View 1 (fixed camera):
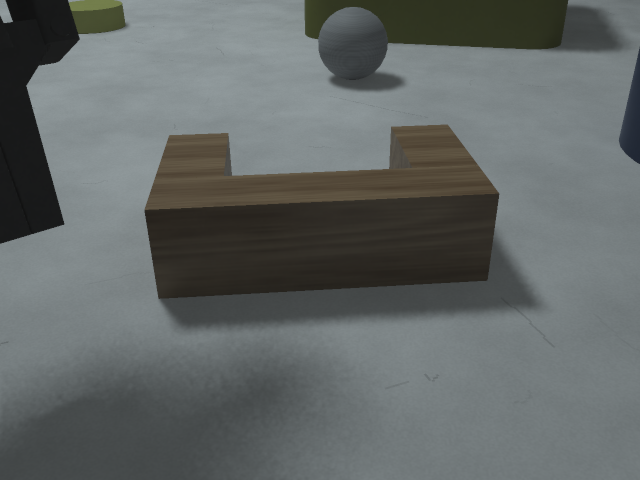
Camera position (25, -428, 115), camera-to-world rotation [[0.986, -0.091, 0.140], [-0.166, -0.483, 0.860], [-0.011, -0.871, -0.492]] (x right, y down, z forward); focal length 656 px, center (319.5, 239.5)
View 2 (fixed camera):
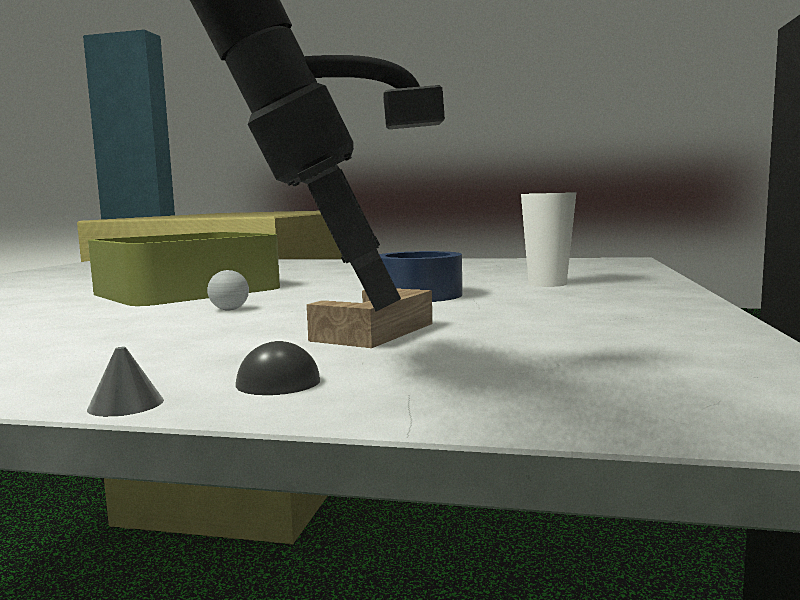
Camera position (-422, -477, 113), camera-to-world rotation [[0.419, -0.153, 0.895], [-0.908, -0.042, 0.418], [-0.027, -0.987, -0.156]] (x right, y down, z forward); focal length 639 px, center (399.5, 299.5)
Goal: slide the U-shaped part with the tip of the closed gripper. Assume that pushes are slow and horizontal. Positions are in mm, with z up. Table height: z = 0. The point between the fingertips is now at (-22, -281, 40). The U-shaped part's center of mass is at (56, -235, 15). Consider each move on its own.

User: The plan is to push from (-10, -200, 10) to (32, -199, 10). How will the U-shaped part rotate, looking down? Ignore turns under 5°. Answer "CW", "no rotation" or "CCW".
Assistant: CW

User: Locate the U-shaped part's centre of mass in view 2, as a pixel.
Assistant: (379, 315)

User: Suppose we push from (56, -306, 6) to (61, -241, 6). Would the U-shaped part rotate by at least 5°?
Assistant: Yes.

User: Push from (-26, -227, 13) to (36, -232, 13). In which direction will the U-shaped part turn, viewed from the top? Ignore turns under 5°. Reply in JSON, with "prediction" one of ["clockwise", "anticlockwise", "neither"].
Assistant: {"prediction": "neither"}

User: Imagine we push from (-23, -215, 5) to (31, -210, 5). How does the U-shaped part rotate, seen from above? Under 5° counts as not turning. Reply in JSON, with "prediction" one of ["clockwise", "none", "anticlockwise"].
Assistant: {"prediction": "clockwise"}

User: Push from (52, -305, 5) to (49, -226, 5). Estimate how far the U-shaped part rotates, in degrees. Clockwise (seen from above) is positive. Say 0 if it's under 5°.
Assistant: 30

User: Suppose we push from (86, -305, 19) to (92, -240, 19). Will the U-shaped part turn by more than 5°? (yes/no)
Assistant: yes

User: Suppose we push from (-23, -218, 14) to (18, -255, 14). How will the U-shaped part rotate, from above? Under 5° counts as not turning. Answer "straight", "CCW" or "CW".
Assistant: CCW

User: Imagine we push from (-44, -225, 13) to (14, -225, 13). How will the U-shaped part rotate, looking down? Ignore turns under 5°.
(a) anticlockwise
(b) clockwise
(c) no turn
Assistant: c

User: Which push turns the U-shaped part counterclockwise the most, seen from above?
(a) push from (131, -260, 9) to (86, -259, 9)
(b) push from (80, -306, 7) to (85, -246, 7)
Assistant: (b)
